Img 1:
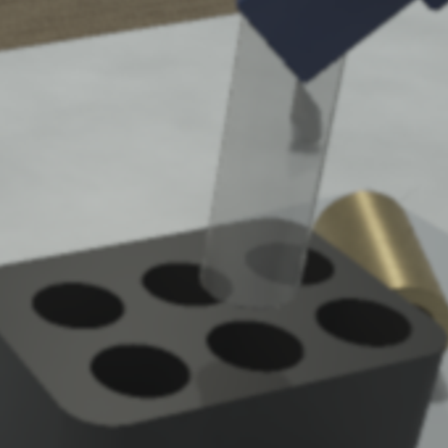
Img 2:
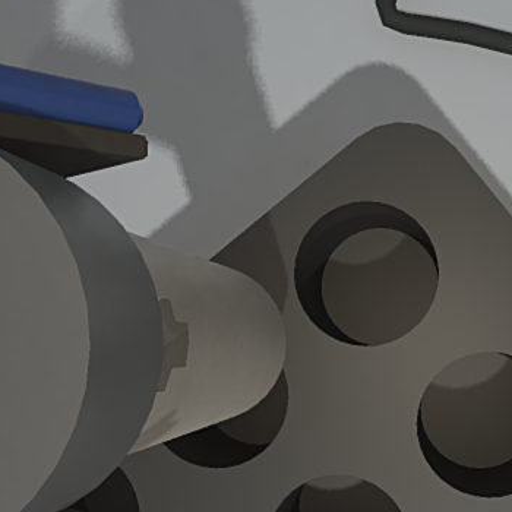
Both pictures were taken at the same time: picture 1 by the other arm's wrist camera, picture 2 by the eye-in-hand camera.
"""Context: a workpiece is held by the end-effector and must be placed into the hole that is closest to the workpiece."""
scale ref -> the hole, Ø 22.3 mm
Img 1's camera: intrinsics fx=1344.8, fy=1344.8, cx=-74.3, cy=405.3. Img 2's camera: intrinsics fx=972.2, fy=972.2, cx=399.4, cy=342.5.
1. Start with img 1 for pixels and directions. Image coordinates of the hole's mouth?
[255, 345]
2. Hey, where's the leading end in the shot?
[248, 287]
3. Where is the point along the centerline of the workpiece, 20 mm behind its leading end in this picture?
[263, 203]
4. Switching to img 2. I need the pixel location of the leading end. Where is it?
[210, 343]
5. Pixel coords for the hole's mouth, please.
[216, 396]
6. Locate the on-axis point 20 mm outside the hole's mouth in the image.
[182, 404]
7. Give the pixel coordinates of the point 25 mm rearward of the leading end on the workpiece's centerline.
[157, 343]
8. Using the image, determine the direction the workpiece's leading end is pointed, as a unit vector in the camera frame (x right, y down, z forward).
[0.04, 0.00, 1.00]
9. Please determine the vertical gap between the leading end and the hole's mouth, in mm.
19 mm
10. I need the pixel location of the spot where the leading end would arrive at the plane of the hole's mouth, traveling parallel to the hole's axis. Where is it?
[239, 343]
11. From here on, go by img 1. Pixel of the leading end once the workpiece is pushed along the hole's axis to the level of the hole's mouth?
[235, 361]
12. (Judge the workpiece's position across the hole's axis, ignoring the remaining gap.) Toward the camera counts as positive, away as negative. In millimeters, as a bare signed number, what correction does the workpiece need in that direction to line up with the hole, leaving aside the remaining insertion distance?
-8
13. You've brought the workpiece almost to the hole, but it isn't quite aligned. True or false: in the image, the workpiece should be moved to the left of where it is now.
False
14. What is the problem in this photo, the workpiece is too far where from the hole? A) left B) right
A
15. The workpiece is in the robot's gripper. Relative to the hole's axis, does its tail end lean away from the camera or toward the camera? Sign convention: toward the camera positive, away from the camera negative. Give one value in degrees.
0
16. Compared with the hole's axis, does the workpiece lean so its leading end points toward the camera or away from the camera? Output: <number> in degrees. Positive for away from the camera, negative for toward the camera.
0
